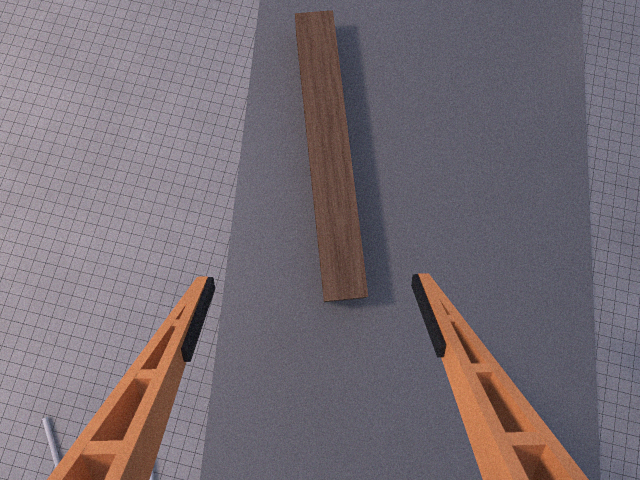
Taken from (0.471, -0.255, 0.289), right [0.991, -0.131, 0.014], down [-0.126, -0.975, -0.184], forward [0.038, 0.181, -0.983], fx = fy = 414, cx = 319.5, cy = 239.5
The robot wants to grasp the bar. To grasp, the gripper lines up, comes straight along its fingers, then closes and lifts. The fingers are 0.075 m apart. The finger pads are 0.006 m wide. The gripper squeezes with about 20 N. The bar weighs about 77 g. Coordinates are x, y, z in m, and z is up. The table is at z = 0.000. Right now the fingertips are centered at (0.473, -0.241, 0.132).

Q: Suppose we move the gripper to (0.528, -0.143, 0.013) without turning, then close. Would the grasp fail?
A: Yes
